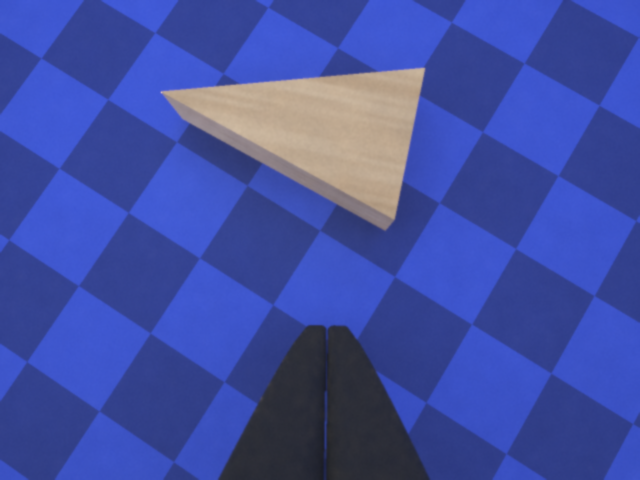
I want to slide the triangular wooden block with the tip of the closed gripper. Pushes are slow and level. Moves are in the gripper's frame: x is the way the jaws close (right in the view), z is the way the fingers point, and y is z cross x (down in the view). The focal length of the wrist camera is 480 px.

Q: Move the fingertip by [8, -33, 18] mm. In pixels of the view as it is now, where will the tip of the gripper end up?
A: [365, 180]

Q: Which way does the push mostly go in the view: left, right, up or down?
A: up

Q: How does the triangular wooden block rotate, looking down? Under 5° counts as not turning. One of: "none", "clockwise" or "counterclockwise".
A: counterclockwise

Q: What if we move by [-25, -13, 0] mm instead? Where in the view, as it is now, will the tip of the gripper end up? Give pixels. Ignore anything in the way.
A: [212, 286]

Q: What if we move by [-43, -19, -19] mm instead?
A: [84, 302]

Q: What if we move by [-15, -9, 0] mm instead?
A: [262, 305]
